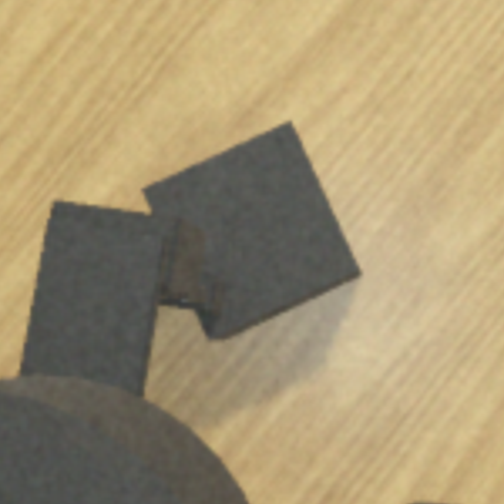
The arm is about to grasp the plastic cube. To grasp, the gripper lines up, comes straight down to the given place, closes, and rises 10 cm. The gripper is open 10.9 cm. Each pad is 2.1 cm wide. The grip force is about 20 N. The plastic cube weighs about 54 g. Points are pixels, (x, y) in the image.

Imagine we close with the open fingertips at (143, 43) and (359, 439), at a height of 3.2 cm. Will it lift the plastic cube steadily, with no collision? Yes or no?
Yes
